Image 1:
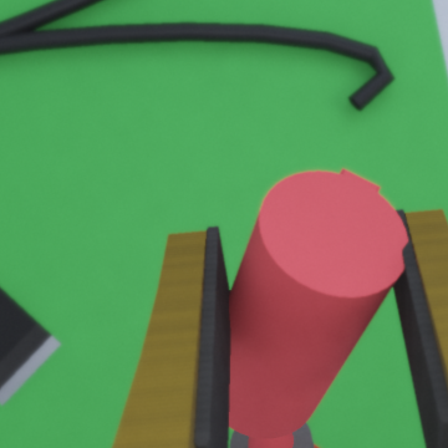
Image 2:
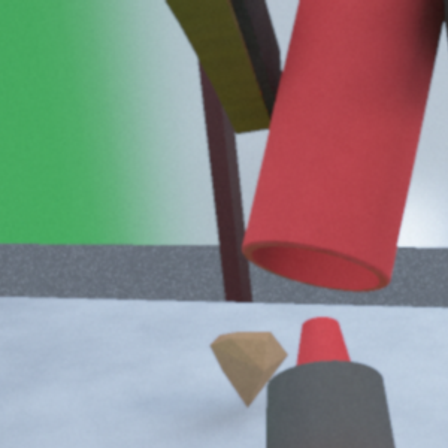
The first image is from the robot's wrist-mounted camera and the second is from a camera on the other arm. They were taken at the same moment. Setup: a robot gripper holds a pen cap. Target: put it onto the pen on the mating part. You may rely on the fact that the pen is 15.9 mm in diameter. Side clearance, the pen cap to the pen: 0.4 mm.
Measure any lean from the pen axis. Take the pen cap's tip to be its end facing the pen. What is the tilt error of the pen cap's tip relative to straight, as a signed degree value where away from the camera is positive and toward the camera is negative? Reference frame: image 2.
+16°
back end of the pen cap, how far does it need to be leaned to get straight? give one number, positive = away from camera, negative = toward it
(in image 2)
+16°
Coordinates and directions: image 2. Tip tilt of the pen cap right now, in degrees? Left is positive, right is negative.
+16°
